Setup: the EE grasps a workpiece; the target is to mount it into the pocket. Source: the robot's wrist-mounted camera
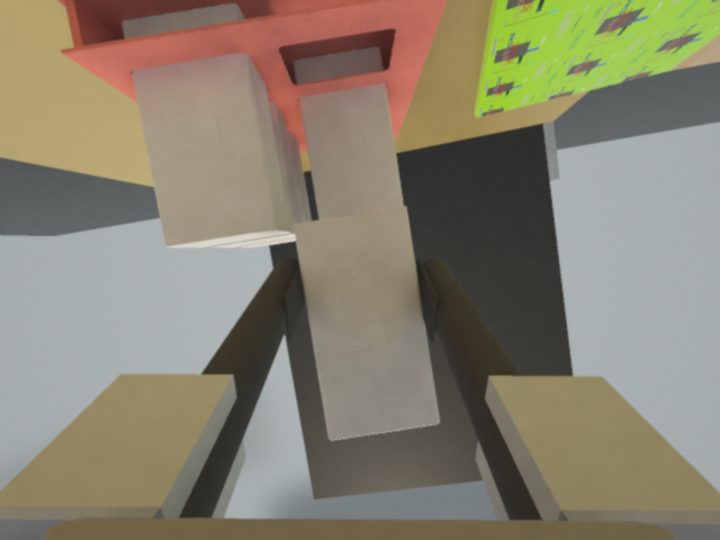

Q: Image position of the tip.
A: (350, 219)
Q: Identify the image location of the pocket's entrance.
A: (339, 62)
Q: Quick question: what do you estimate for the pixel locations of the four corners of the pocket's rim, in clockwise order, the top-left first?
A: (277, 49), (397, 29), (389, 72), (293, 88)
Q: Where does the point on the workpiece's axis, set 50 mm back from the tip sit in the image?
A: (369, 335)
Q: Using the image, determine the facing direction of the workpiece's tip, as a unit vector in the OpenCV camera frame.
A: [-0.16, -0.99, -0.03]
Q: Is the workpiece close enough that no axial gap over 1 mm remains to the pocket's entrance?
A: No
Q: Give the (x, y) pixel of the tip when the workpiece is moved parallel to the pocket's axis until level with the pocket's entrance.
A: (325, 61)
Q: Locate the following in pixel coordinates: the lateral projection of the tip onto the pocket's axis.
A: (364, 218)
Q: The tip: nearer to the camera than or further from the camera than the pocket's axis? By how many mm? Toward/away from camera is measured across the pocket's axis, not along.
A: Nearer, 2 mm
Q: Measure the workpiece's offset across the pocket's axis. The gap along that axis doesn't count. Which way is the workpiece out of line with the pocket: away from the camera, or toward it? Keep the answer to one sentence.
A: It is out of line toward the camera.
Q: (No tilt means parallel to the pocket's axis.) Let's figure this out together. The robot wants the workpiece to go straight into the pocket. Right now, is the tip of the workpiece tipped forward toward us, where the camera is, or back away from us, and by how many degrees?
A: Back away from us, 2 degrees.
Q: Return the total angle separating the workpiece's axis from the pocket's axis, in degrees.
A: 2°
